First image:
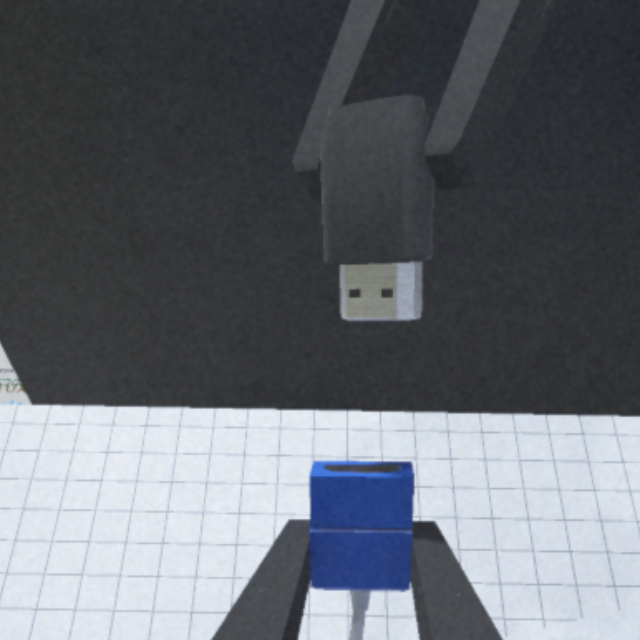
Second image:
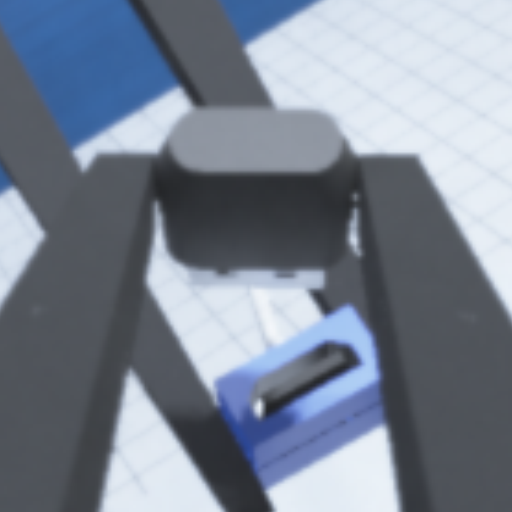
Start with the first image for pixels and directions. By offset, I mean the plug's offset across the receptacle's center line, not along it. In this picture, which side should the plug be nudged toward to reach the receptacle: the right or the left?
It should be nudged toward the left.
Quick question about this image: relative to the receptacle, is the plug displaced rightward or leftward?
It's displaced rightward.
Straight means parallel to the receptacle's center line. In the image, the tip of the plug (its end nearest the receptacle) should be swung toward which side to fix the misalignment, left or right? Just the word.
left
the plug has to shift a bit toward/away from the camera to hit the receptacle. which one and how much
away, 4.8 mm
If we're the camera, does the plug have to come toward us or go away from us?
away from us
